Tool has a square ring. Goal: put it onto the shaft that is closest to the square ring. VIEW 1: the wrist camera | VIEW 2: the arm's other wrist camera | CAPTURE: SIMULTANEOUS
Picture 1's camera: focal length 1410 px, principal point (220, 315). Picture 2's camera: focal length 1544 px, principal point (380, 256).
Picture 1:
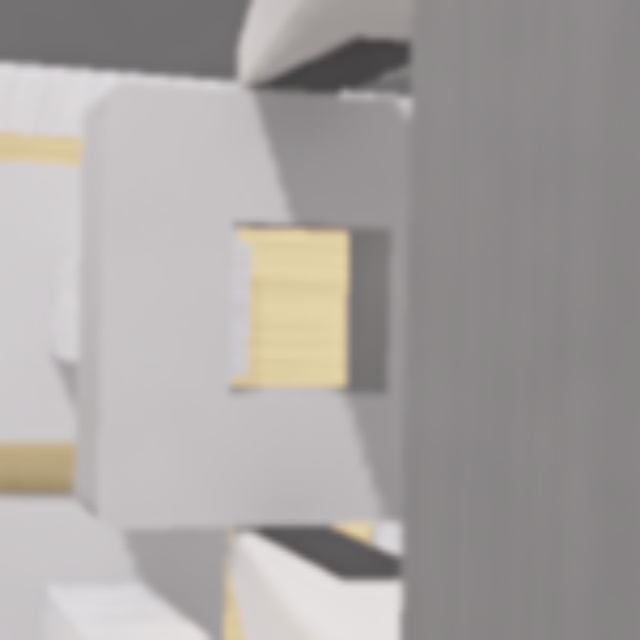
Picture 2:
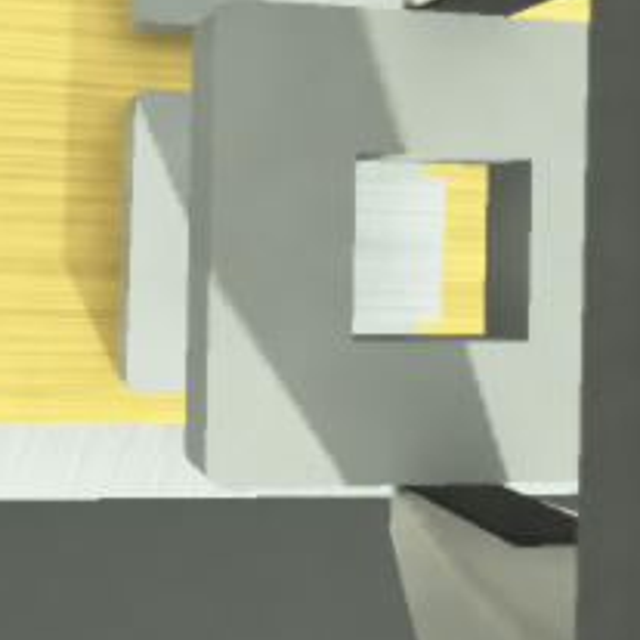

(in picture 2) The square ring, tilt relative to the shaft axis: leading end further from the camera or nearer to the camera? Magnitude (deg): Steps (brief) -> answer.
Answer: If it were straight, the square ring would be seen about 17° from end-on
It's seen about 17° from end-on
Its back end leans 17 - 17 = 0°
So: 0 degrees

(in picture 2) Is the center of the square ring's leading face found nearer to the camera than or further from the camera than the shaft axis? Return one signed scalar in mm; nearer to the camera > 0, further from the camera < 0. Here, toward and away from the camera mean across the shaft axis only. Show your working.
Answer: Picture 2: leading end at (404, 248), shaft at (374, 247)
Picture 1: leading end at (273, 308), shaft at (186, 306)
Let g be the gap along the axis, d the offset away from picture 2's camera, and s the offset downward in picture 2
s ≈ 0.0 mm
In picture 2 it looks 3.0 mm out along the axis: 0.27 g + 0.96 d = 3.0
In picture 1 it looks 9.3 mm out along the axis: 0.26 g - 0.97 d = 9.3
Solving: g = 23.1 mm, d = -3.4 mm
So: 3.4

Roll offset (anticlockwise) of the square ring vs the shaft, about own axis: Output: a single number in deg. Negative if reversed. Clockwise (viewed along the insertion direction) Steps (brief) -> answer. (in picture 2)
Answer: Across its leading end, its midline runs from (400, 465) to (409, 30)
Matched to the shaft, that would run from (396, 465) to (412, 30)
So it's rolled about 1° anticlockwise
So: 1

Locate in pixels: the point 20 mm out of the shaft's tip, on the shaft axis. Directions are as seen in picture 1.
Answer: (233, 307)

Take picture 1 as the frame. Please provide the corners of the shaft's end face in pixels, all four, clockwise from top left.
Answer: (124, 236), (252, 243), (247, 375), (119, 372)

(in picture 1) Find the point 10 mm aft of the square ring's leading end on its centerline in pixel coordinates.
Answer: (304, 309)

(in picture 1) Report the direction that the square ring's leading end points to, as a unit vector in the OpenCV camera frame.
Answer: [-0.28, -0.01, 0.96]

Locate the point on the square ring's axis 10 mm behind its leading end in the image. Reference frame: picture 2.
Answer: (436, 248)

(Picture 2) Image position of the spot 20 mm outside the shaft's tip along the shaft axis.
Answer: (428, 248)

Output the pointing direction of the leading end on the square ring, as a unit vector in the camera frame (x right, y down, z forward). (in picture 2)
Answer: [-0.28, -0.01, 0.96]

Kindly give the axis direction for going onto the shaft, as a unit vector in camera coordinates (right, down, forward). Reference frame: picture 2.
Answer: [-0.28, -0.01, 0.96]

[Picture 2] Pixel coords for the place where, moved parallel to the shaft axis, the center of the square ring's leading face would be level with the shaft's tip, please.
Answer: (343, 246)

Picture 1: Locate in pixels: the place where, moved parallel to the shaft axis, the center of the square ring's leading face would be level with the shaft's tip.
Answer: (214, 307)
